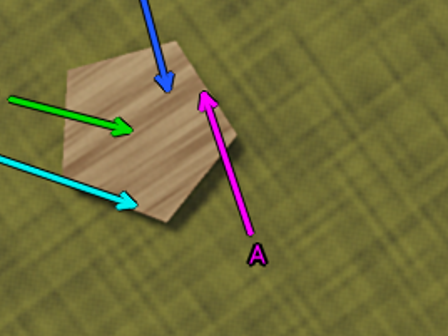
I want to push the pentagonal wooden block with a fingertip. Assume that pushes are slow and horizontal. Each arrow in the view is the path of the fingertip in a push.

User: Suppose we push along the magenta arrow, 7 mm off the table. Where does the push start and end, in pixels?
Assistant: From (250, 233) to (203, 94)

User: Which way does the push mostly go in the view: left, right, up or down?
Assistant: up

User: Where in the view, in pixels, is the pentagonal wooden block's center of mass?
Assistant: (141, 130)

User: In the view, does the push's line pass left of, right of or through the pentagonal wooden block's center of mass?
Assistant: Right of it

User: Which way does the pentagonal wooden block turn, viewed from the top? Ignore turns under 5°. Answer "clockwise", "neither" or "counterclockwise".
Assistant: counterclockwise
